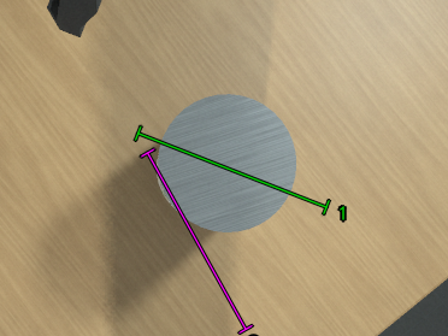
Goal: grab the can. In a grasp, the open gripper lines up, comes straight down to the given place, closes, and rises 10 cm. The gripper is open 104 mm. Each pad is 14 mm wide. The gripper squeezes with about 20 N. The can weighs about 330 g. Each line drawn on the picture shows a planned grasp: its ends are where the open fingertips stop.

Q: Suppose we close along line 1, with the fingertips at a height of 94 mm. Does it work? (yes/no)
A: yes
